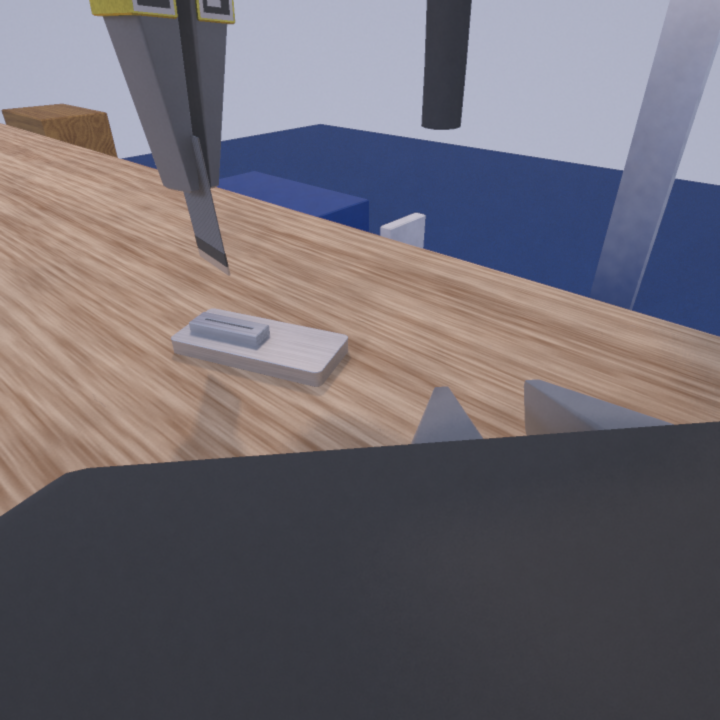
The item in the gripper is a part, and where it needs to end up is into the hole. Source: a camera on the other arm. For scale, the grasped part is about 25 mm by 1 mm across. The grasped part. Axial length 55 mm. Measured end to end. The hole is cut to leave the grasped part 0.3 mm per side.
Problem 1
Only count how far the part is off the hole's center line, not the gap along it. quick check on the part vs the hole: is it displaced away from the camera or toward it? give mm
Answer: away from the camera, 1.5 mm
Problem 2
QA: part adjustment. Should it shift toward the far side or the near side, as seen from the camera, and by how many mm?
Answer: Near side, 1.5 mm
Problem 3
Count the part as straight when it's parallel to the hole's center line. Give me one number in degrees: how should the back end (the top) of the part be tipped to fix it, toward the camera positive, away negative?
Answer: -5°
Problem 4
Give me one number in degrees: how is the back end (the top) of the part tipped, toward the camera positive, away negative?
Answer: +5°
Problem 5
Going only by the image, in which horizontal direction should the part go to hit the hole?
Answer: Rightward
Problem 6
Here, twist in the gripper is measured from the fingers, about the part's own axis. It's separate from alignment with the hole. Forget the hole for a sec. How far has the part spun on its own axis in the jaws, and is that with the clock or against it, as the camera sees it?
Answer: 15 degrees with the clock
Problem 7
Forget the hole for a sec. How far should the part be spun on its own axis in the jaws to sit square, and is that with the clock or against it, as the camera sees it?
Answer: 15 degrees against the clock
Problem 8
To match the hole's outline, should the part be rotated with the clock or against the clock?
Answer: against
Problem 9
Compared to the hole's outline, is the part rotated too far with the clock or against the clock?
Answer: with
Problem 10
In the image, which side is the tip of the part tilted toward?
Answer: Right
